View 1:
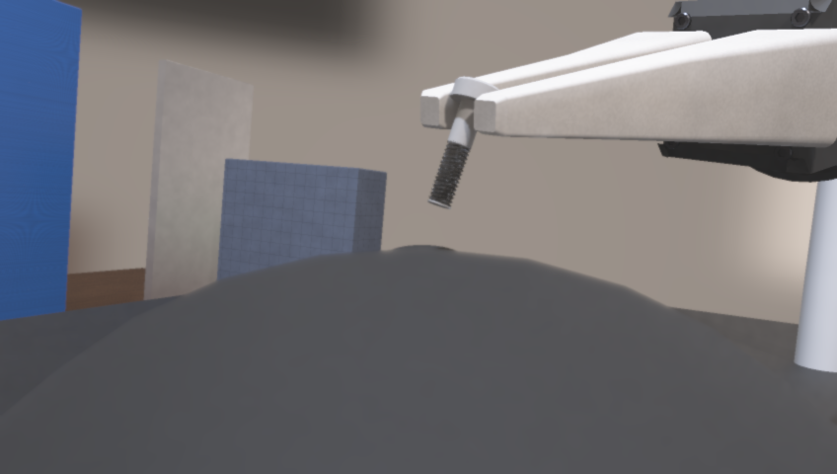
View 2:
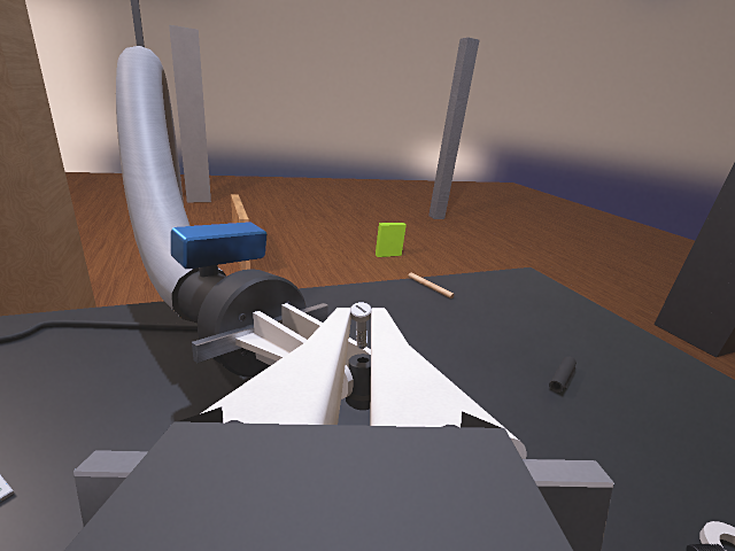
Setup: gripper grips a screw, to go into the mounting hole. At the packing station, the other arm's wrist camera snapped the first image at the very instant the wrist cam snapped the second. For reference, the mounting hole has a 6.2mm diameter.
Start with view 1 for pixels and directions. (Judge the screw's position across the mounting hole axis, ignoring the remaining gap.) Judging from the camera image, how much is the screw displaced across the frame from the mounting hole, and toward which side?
2.6 mm toward the right

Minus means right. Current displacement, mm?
-2.6 mm

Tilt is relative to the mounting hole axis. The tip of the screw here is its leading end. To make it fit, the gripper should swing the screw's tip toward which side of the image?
Right

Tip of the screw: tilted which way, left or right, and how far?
18° to the left

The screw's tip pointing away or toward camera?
toward

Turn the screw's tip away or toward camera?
away

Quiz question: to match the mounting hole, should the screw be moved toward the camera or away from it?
Toward it

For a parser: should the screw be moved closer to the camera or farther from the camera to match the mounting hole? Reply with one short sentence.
It should be moved closer to the camera.

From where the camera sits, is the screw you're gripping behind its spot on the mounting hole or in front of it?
Behind
